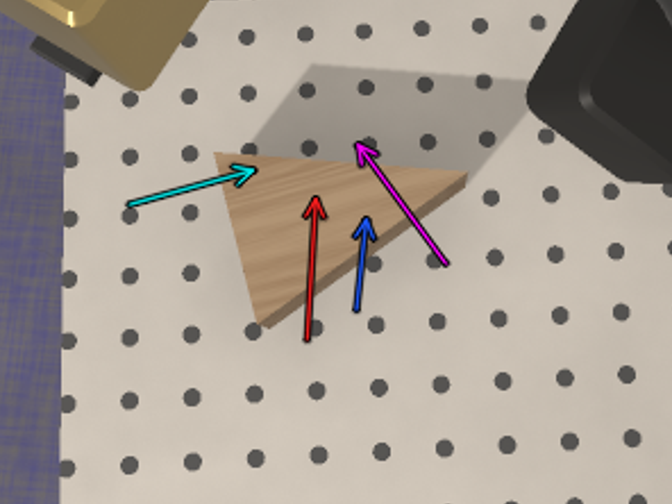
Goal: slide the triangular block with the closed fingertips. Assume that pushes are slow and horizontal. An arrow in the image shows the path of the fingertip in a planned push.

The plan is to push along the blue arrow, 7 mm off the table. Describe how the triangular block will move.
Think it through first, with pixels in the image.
The push goes from (356, 310) to (366, 219).
In the image, it goes mostly up.
The center of mass is at (317, 221). Projected to the push's height, it's at (320, 226).
The push's line passes right of the center of mass.
Pushing up, right of the center of mass, turns it counterclockwise.
Answer: It slides, and turns counterclockwise by about 25° (seen from above).
